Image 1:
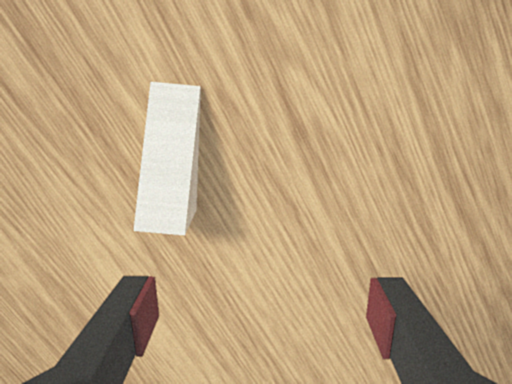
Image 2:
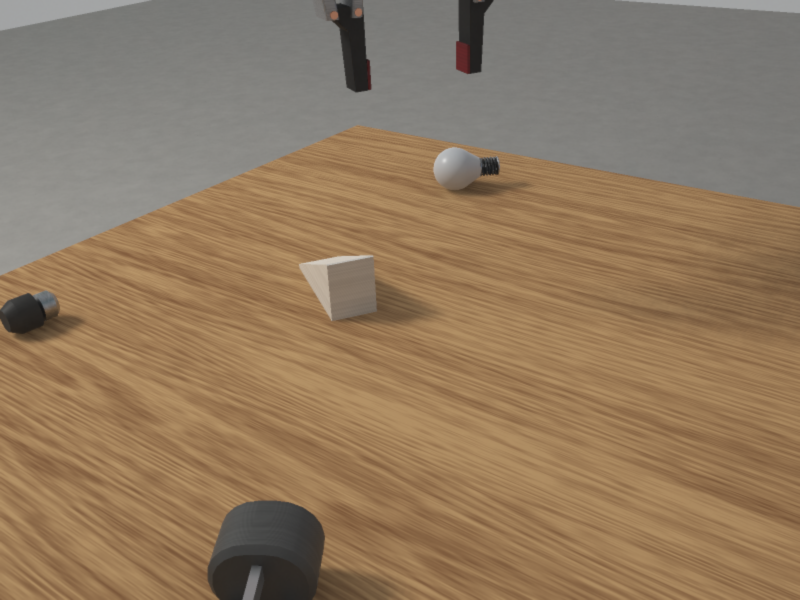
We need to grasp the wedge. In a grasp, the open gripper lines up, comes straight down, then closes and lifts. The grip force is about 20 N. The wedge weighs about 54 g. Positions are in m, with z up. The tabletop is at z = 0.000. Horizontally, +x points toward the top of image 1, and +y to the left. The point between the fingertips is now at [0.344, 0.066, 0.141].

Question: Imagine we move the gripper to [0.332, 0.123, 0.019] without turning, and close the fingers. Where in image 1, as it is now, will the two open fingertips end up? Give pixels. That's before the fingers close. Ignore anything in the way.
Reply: [124, 196] and [226, 196]

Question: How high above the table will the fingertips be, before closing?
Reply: 0.019 m

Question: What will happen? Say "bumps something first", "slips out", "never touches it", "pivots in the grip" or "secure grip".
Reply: secure grip
